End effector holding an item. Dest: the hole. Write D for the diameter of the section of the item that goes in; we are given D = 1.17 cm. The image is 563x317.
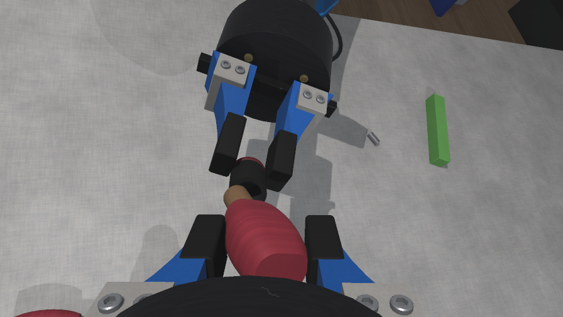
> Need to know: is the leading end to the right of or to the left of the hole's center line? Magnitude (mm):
left, 5.6 mm
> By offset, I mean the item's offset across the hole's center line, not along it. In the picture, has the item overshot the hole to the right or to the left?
It has overshot to the left.
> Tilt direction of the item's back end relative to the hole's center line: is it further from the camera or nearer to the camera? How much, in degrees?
nearer, 2°
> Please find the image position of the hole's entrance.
(247,194)
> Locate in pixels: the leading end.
(235,196)
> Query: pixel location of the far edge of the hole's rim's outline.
(246,206)
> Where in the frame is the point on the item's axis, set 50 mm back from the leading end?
(276,265)
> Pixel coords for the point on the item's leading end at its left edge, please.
(223,197)
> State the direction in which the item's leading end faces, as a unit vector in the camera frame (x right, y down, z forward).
[-0.39, -0.38, 0.84]
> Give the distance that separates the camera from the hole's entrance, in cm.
16.6 cm
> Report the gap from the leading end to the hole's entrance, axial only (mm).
1.9 mm
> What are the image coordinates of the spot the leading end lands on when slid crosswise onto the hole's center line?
(247,196)
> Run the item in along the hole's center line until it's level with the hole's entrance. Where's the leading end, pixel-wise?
(235,193)
